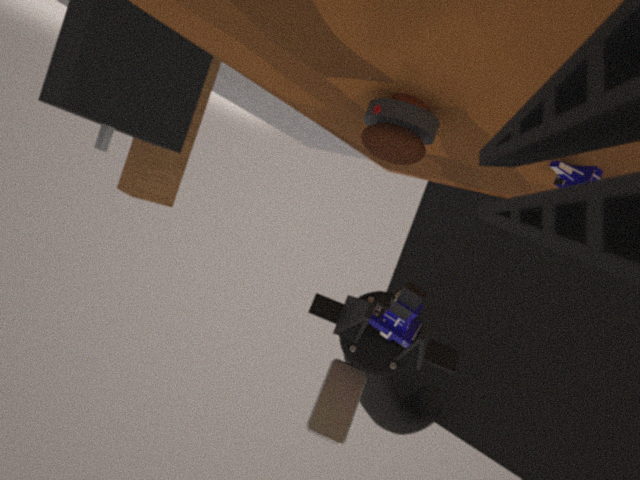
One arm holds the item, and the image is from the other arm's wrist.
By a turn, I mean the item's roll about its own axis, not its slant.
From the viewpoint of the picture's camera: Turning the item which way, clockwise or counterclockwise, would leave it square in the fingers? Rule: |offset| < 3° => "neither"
counterclockwise
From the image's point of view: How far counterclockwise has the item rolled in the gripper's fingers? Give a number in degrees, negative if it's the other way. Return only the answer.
-12
